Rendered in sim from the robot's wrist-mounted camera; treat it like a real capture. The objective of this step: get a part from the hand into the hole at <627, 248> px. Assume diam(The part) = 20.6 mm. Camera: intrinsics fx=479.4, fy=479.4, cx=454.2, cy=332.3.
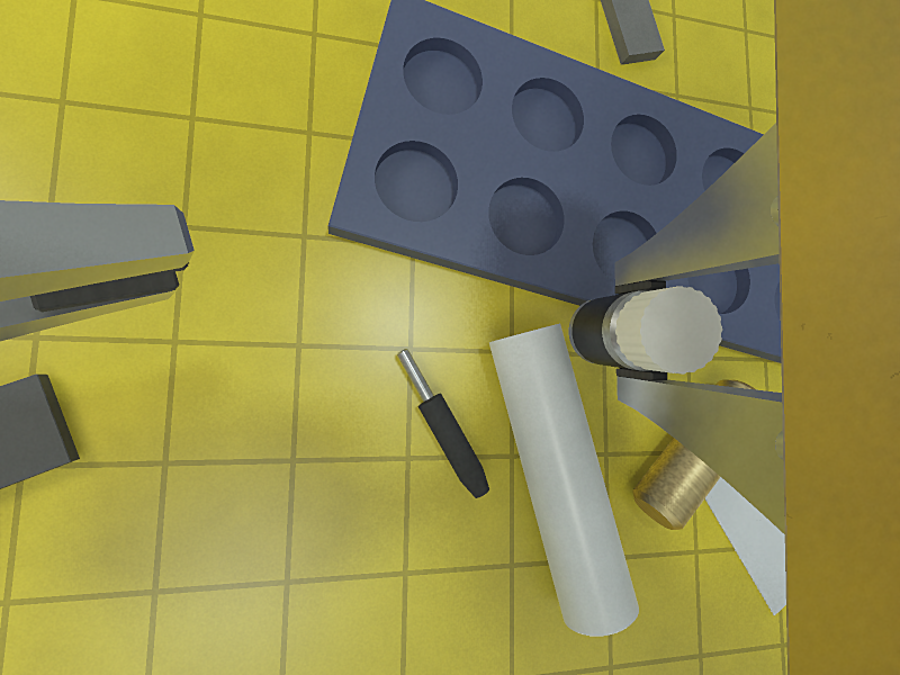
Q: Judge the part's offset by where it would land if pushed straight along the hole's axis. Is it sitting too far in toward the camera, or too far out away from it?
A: Too far in toward the camera
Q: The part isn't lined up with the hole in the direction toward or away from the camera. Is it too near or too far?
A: Too near
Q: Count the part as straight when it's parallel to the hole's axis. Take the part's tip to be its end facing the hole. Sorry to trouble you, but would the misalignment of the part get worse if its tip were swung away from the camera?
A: Yes
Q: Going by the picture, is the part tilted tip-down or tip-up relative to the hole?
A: tip-up
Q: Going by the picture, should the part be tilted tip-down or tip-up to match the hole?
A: tip-down
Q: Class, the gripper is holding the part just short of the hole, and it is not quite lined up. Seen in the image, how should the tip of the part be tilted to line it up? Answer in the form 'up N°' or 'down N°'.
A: down 3.4°
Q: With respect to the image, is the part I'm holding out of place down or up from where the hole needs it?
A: down
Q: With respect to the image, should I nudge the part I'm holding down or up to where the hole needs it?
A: up
